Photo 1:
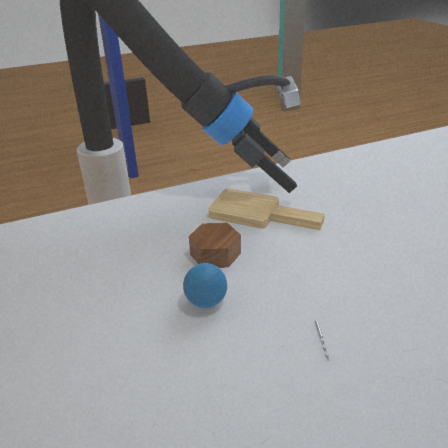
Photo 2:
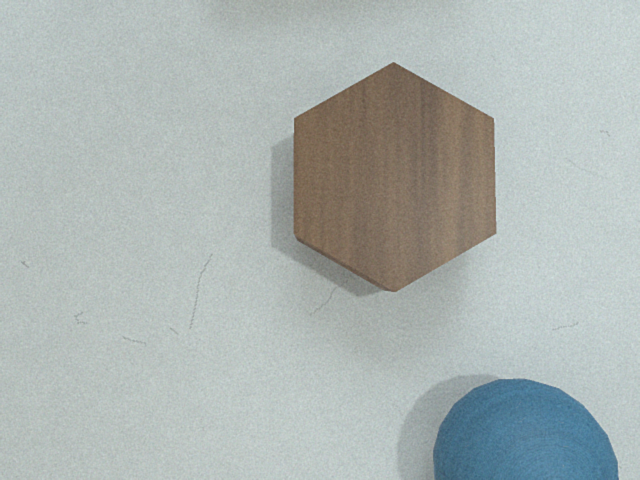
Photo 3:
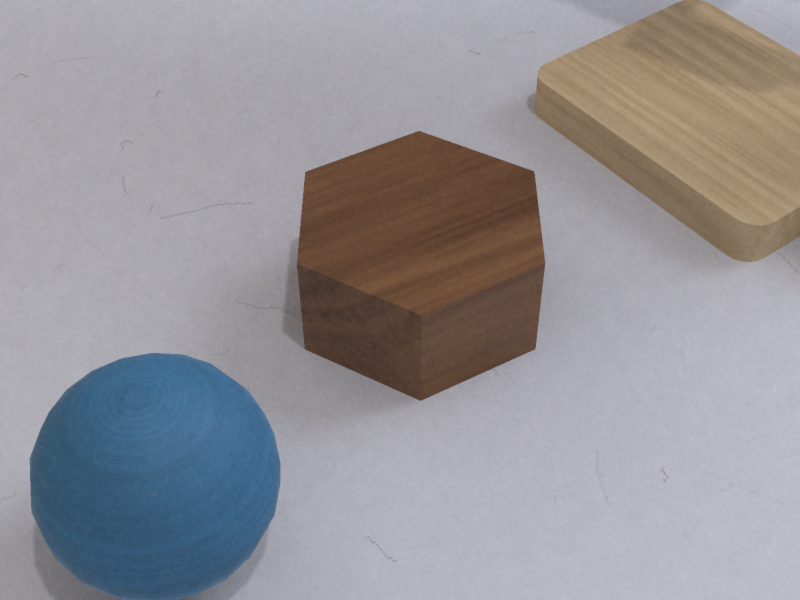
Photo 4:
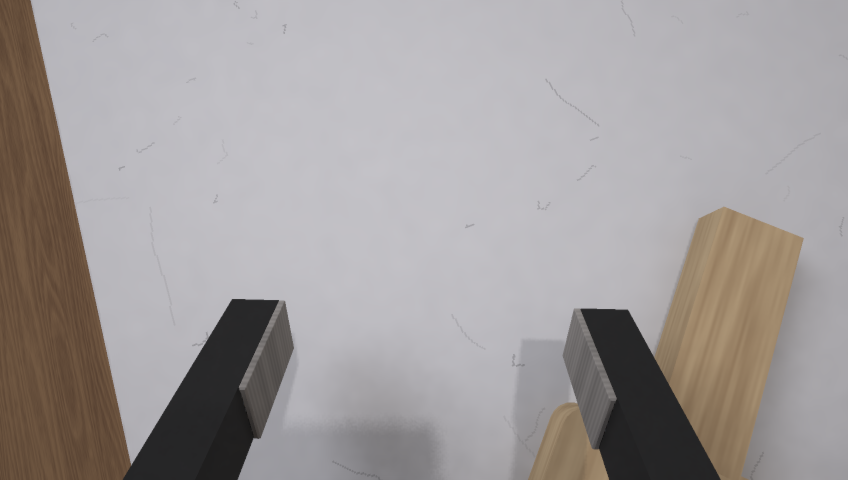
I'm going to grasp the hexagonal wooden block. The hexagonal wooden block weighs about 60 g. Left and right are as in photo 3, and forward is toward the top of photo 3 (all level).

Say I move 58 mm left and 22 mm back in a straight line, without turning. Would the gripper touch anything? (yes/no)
no
